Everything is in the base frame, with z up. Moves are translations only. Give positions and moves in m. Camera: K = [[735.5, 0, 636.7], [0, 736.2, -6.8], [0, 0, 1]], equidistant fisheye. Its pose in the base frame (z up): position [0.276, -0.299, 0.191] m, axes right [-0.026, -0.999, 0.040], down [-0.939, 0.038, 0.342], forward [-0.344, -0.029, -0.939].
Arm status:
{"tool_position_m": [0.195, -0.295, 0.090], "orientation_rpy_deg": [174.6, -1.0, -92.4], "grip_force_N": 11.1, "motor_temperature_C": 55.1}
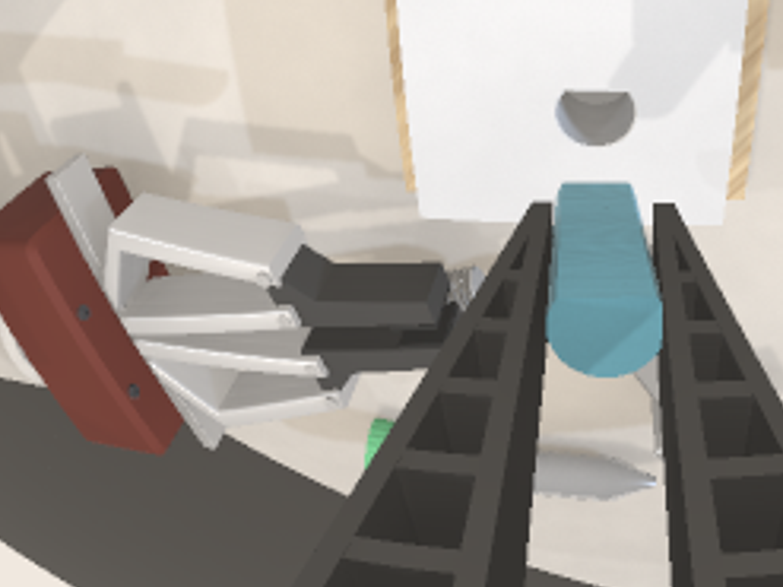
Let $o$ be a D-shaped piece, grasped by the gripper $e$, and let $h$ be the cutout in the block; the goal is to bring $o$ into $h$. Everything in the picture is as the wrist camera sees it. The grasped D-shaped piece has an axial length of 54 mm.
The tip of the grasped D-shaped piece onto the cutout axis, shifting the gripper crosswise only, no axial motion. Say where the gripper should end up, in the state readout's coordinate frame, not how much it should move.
[0.198, -0.295, 0.090]
